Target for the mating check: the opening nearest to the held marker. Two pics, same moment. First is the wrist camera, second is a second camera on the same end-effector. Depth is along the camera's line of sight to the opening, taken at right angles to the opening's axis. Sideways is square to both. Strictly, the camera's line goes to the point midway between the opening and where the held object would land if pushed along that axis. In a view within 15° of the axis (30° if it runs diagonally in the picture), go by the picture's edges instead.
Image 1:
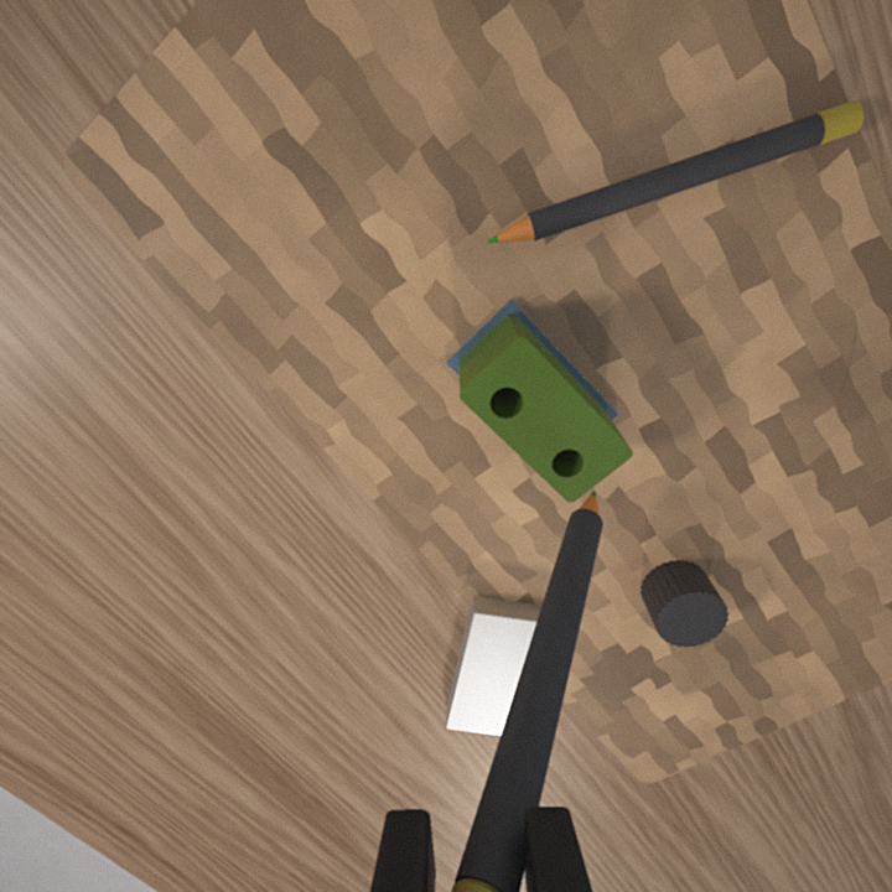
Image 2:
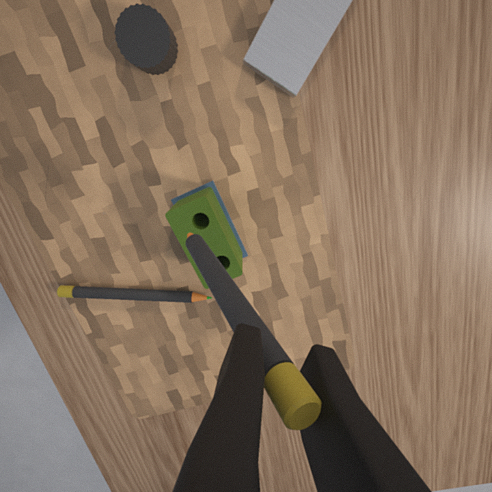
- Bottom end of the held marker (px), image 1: (594, 492)
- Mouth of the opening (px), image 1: (567, 463)
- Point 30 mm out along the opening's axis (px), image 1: (583, 501)
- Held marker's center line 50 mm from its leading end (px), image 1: (568, 585)
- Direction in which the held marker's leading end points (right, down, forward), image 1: [0.36, -0.47, 0.80]
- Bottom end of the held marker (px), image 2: (188, 232)
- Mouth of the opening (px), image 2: (200, 221)
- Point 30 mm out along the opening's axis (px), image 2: (194, 233)
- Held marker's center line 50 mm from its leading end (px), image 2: (208, 263)
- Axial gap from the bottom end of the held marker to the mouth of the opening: 27.4 mm
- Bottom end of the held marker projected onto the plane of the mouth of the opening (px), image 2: (194, 221)
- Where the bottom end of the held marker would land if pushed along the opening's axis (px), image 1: (578, 458)
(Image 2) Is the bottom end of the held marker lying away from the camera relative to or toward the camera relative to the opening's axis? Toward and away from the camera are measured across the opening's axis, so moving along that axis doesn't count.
Away
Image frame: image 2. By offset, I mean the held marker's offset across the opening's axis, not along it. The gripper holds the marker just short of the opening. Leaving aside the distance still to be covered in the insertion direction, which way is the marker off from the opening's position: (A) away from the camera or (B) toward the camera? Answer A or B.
A
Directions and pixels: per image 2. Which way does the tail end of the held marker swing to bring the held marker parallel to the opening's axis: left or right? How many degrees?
Left, 20°
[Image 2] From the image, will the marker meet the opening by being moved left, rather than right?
No
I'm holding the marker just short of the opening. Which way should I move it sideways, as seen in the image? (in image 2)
Right.
